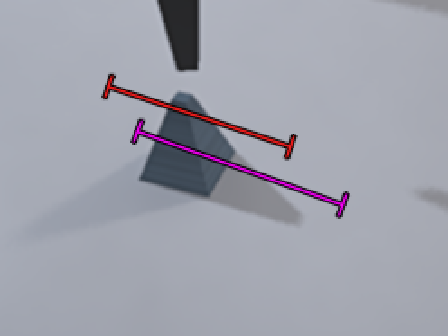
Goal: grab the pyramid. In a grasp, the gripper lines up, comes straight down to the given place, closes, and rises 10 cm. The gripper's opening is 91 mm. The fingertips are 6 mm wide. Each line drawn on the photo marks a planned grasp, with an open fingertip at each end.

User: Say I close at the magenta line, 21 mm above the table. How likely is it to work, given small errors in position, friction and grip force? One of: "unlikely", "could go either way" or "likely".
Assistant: unlikely
